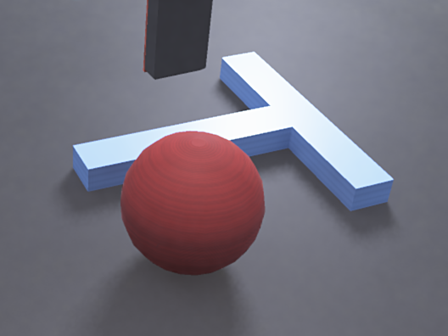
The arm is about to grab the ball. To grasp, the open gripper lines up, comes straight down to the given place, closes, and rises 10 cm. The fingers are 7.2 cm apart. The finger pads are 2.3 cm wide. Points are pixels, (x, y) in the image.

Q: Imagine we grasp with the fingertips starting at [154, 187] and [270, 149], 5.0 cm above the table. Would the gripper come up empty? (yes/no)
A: yes
